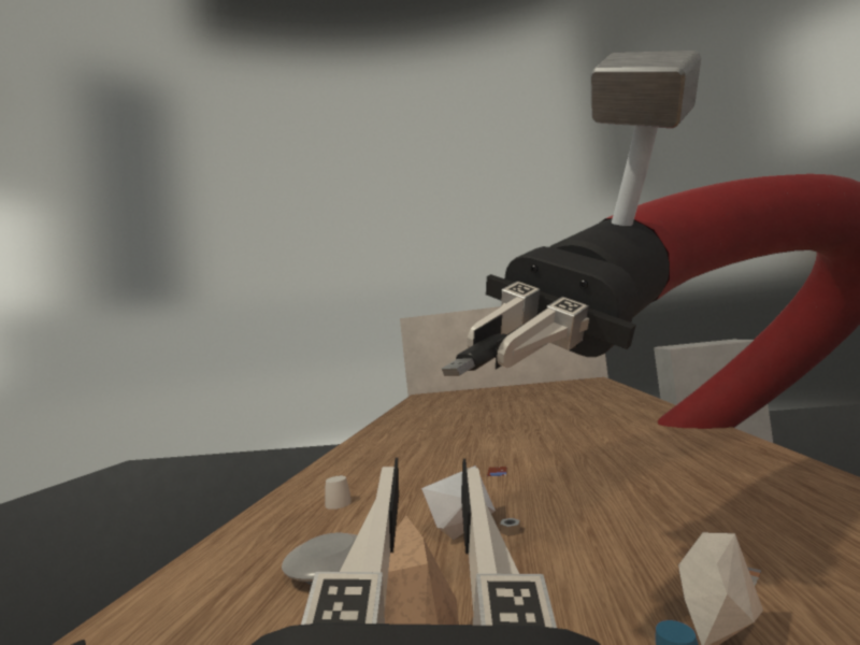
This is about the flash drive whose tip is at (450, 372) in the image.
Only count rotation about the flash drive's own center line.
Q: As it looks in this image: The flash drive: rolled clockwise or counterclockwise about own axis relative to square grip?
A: Counterclockwise

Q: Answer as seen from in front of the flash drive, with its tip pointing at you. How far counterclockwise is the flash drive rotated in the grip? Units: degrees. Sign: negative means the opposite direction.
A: 28

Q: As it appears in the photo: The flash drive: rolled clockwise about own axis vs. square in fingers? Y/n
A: No
